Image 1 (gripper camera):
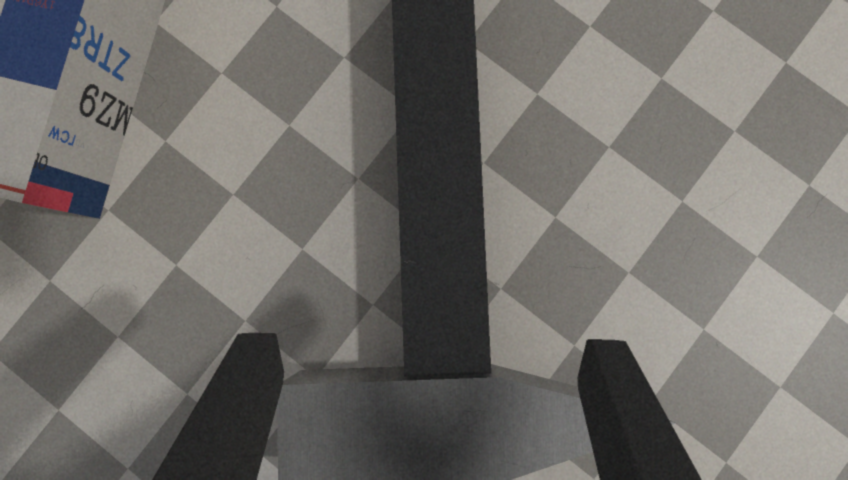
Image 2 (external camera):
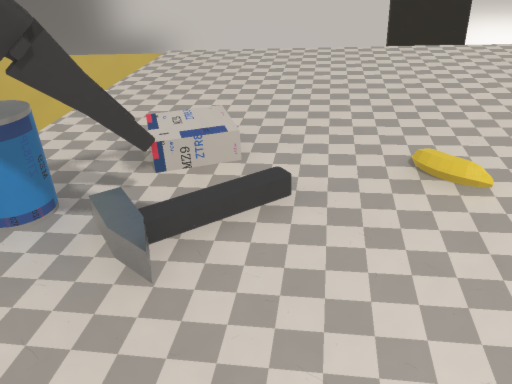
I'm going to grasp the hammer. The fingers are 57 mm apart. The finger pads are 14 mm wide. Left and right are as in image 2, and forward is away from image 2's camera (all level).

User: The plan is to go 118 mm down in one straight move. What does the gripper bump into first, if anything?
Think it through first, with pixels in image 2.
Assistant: Path of the gripper's tip: [139, 133] to [160, 247]
Height above the table: 98 mm to -20 mm
After 75 mm, a finger hits the hammer at [143, 221].
Answer: The hammer
